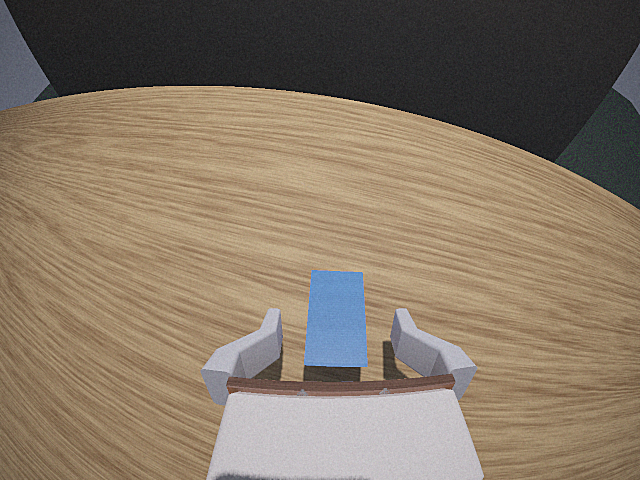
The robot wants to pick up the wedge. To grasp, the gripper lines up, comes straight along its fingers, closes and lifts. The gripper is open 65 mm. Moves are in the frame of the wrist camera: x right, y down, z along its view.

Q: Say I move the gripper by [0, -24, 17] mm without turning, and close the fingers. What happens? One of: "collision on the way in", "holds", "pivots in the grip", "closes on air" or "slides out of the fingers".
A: closes on air

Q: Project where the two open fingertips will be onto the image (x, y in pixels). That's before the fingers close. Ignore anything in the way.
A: [285, 278] and [387, 279]

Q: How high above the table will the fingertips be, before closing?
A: 25 mm
